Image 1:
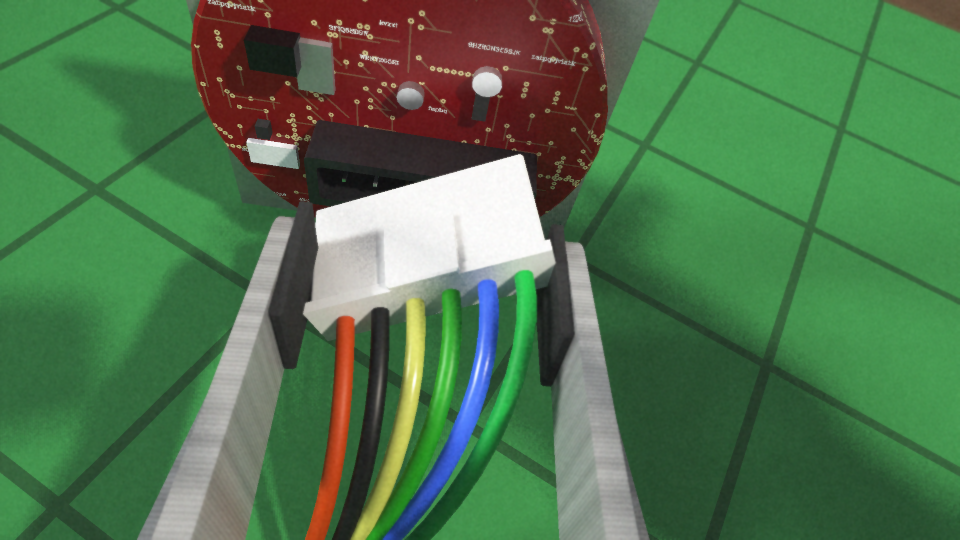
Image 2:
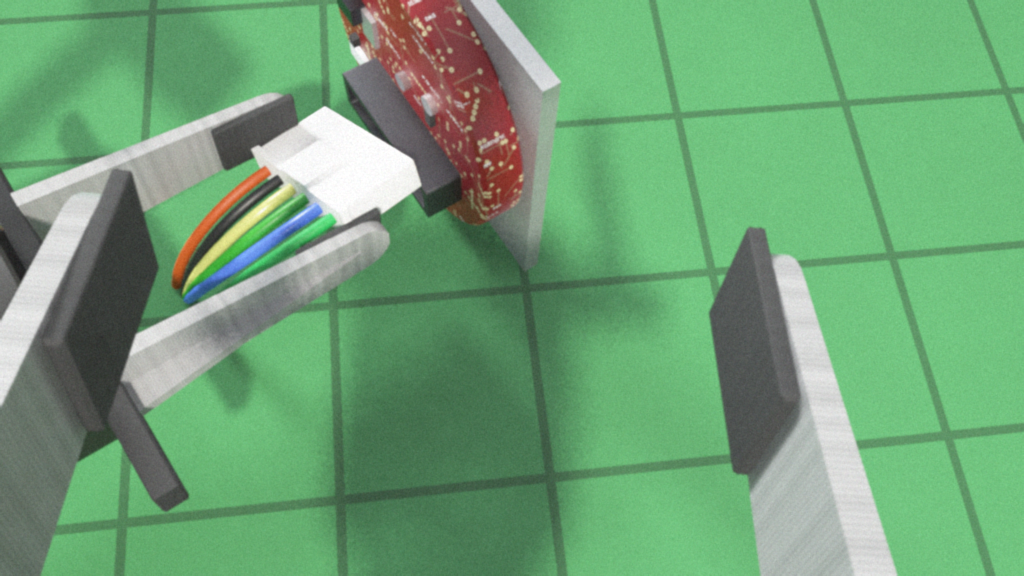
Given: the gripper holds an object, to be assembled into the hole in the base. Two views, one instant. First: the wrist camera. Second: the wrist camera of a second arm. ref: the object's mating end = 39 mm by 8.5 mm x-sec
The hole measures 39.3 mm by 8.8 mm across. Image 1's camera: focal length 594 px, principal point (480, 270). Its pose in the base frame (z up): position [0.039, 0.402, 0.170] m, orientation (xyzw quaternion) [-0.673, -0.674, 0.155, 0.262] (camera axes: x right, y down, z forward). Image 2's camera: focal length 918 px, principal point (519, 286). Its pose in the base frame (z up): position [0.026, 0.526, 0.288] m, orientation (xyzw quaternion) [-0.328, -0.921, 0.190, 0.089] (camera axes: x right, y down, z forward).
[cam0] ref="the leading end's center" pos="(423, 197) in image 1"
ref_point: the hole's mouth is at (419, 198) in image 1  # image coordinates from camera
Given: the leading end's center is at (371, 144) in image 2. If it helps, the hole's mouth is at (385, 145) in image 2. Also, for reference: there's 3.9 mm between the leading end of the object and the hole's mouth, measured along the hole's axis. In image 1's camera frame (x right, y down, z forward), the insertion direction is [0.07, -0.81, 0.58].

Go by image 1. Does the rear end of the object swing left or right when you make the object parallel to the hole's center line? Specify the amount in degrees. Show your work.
Leading end at (423, 197)
20 mm back along its center line: (431, 283)
If it were straight, that would be at (408, 288)
The difference has a component of 21.8 px right
At about 6.12 px/mm, that's 21.8 / 6.12 = 3.6 mm
Its rear end leans asin(3.6 / 20) = 10° that way, so its leading end points left
So: left, 10°

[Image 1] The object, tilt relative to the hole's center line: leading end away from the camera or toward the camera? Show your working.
If it were straight, the object would be seen about 49° from end-on
It's seen about 44° from end-on
Its rear end leans 49 - 44 = 5° toward the camera, so its leading end points away from the camera
So: away

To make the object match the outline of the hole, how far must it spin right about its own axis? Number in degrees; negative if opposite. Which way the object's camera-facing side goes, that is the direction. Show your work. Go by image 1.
Across its leading end, its midline runs from (325, 224) to (526, 169)
Matched to the hole, that would run from (314, 196) to (526, 199)
So it's rolled about 23° left
So: 23

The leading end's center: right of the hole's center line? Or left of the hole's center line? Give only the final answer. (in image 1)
right

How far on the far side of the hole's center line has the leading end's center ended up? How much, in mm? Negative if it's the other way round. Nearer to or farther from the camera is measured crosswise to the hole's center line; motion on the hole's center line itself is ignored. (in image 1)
-4.7

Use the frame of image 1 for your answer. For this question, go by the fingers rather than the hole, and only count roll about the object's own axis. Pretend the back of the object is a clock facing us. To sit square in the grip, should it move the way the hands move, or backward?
It should move the way the hands move, 21°.

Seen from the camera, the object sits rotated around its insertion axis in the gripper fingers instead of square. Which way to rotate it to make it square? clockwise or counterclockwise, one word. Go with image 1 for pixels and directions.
clockwise

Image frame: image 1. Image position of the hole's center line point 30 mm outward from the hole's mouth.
(396, 333)

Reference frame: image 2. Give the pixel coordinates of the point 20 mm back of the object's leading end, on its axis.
(308, 186)

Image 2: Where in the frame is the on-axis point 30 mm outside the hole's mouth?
(281, 197)

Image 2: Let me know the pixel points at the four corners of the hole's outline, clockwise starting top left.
(346, 82), (422, 192), (424, 209), (350, 102)

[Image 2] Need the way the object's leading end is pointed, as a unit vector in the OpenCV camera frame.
[0.72, -0.58, 0.38]

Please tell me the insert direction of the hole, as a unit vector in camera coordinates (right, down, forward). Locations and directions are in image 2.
[0.84, -0.49, 0.25]

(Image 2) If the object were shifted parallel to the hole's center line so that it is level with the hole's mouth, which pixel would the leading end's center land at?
(385, 137)

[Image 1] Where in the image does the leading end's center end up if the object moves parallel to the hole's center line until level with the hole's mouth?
(426, 182)

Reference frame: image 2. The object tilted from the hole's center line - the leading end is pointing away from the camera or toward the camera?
away
